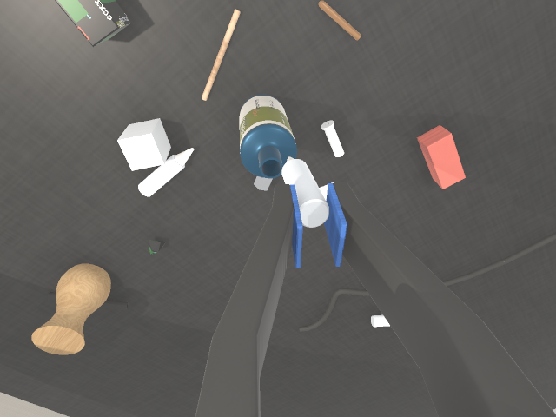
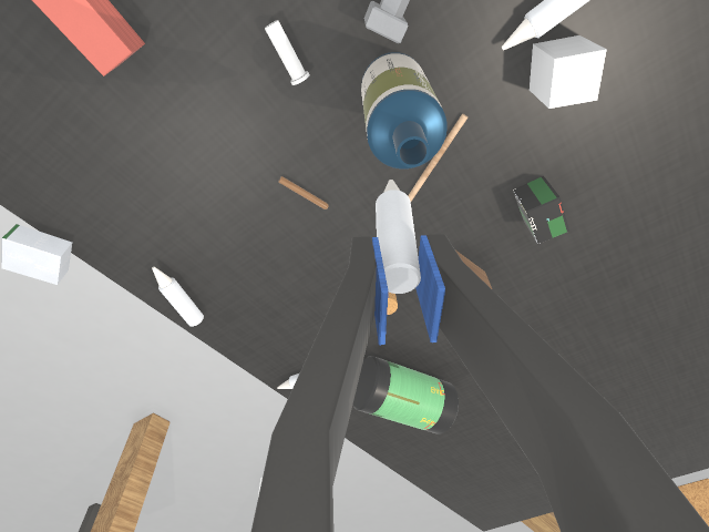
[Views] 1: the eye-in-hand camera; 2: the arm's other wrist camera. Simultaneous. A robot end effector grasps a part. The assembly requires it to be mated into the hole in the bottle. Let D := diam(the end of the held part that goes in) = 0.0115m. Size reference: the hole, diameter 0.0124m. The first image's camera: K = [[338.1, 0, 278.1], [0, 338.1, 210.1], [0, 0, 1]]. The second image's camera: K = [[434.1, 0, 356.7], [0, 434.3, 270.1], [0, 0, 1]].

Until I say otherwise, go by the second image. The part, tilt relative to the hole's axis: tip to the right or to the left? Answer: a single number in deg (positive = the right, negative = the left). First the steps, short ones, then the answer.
Tip at [391, 181]
50 mm back along its center line: [397, 252]
If it were straight, that would be at [403, 246]
The difference has a component of 8.0 px to the left
At about 2.71 px/mm, that's 8.0 / 2.71 = 3.0 mm
Its tail end leans asin(3.0 / 50) = 3° that way, so its tip points to the right
So: +3
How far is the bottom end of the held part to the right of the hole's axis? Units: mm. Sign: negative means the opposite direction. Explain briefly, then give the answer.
Tip at [391, 181], hole at [413, 152]
Gap along the axis ≈ 8.1 mm
Pushed straight in, it lands at [389, 173]
Its miss has a component of 28.0 px to the left
Scale that way ≈ 2.18 px/mm
Offset = 28.0 / 2.18 = 12.8 mm
So: -12.8
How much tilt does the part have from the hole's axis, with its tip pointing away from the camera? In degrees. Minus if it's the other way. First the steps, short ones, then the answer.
If it were straight, the part would be seen about 29° from end-on
It's seen about 32° from end-on
Its tail end leans 32 - 29 = 3° further from the camera, so its tip points nearer to the camera
So: -3
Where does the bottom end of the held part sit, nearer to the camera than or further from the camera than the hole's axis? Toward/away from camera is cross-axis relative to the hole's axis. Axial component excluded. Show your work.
The second image: tip at [391, 181], hole at [413, 152]
The first image: tip at [289, 158], hole at [271, 168]
Let g be the gap along the axis, d the offset away from the second image's camera, and s the offset to the right in the second image
s ≈ -12.9 mm
In the second image it looks 9.0 mm out along the axis: 0.44 g + 0.9 d + 0.06 s = 9.0
In the first image it looks -4.0 mm out along the axis: 0.47 g - 0.87 d + 0.13 s = -4.0
Solving: g = 8.0 mm, d = 7.0 mm
So: Further
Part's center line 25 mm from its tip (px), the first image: [297, 176]
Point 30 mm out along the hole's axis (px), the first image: [275, 192]
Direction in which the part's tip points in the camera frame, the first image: [-0.14, -0.51, 0.85]
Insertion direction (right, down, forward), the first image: [-0.10, -0.57, 0.82]
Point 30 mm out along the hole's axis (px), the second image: [422, 184]
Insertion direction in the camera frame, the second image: [-0.03, -0.64, 0.77]
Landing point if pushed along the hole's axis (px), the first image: [287, 152]
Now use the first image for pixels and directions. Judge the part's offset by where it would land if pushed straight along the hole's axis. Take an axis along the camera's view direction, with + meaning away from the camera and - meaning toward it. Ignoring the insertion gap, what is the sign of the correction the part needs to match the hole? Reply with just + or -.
+
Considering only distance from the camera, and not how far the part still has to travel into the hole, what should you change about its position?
Move it farther from the camera
